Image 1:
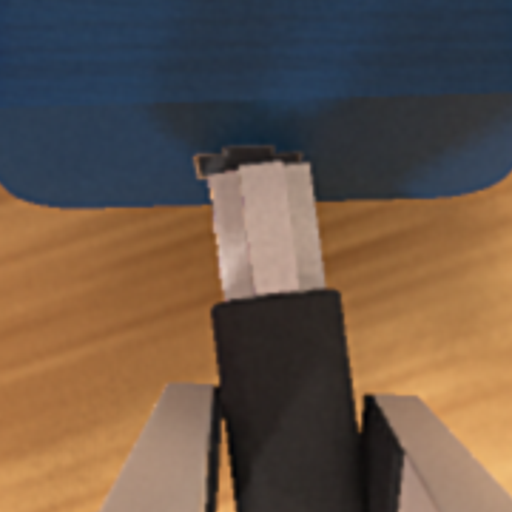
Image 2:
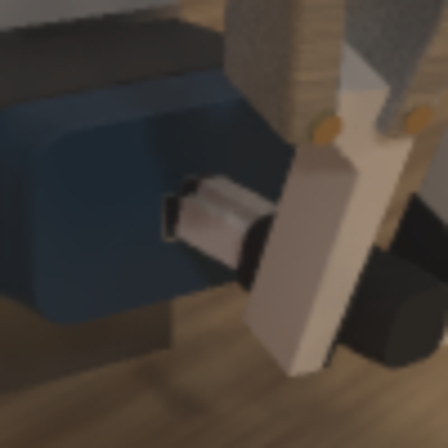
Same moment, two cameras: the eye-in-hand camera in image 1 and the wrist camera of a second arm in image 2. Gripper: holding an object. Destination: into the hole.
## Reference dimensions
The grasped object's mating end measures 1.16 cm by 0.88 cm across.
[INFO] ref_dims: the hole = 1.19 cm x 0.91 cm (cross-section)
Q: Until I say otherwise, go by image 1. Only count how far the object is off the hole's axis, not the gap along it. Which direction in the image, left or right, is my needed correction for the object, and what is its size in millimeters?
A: Left, 1 mm

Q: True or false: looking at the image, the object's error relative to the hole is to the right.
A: True

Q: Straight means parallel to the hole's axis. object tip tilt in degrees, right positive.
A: -5

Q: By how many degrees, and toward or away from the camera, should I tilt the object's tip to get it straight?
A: 8 degrees, away from the camera.

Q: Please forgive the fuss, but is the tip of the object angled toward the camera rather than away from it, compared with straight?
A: Yes

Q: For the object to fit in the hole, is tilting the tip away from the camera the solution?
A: Yes
